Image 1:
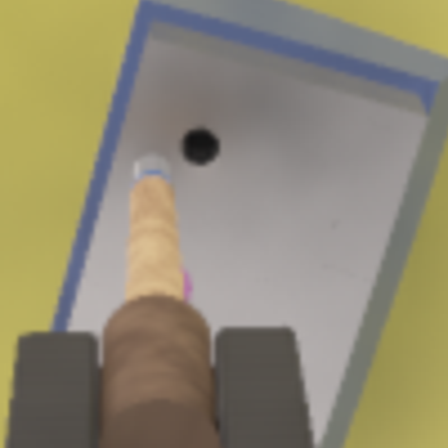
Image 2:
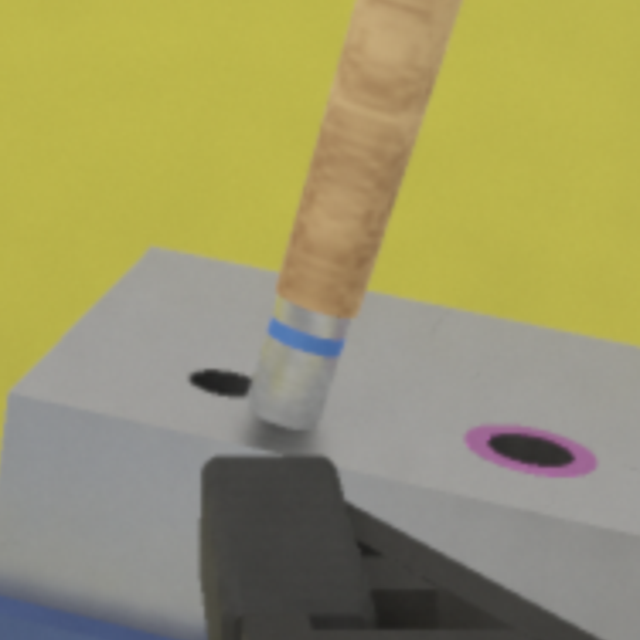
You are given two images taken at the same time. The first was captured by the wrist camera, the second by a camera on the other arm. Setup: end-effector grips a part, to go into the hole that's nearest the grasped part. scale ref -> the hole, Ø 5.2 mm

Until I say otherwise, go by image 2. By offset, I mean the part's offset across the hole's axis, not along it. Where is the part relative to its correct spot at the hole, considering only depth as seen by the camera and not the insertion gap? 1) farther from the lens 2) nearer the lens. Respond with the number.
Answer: 2

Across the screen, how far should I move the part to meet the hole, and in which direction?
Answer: 4.0 mm to the left

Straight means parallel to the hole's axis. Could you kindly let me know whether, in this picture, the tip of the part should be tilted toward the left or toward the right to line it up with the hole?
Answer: The tip should be tilted toward the right.

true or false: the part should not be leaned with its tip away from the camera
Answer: false
